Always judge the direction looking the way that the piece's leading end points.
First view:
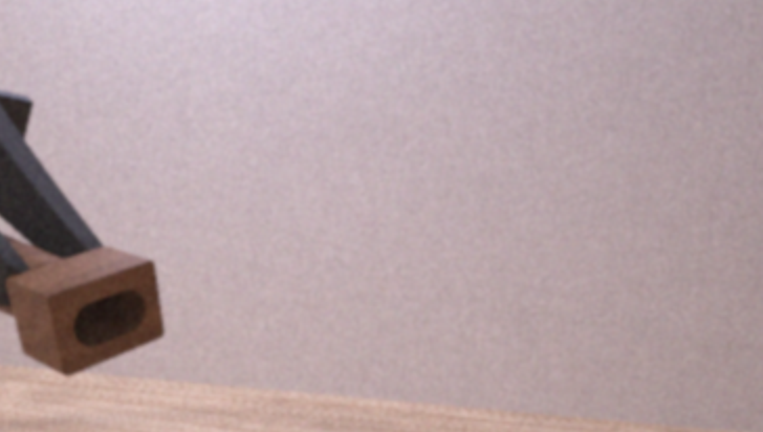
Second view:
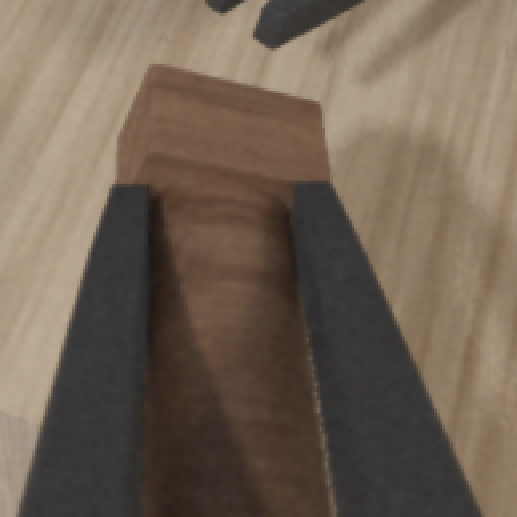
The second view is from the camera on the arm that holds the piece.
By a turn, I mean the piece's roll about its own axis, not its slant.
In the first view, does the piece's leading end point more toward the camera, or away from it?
toward
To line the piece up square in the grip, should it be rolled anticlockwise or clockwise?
anticlockwise
